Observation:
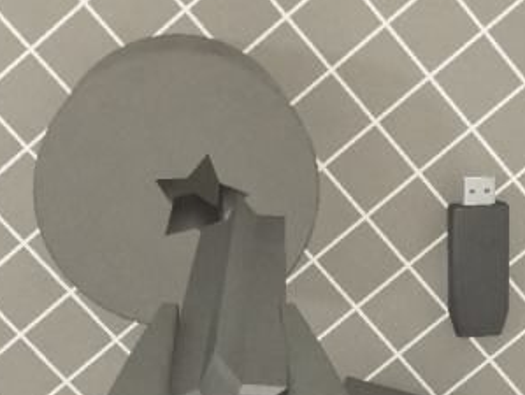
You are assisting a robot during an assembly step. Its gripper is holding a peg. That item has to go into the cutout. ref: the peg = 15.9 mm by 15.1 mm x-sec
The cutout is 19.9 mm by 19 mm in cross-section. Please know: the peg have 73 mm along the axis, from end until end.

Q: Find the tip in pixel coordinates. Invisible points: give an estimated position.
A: (245, 233)

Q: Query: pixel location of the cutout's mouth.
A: (199, 201)

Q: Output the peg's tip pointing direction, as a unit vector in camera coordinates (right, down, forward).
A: [0.05, -0.22, 0.97]

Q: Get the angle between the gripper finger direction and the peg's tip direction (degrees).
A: 3 degrees

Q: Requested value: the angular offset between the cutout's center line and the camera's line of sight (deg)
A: 15 degrees

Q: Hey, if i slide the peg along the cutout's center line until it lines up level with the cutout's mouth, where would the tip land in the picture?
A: (240, 207)

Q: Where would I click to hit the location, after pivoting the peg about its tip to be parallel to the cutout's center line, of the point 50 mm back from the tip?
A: (266, 335)

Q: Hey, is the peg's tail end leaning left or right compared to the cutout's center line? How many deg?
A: left, 5 degrees

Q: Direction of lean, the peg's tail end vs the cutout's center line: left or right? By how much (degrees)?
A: left, 5 degrees

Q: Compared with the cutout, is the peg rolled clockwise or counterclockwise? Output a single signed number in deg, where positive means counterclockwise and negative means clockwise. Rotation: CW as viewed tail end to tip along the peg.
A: +18

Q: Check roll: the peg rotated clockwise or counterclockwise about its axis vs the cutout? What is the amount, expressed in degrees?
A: counterclockwise, 18 degrees

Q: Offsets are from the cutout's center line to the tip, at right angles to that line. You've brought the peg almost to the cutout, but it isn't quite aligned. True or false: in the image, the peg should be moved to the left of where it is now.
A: True

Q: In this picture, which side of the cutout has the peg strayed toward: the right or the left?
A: It has strayed toward the right.

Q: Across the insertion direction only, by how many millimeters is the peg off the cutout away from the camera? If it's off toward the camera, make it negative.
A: +2.3 mm

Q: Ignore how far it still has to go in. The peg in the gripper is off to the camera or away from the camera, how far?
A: Away from the camera, 2.3 mm.
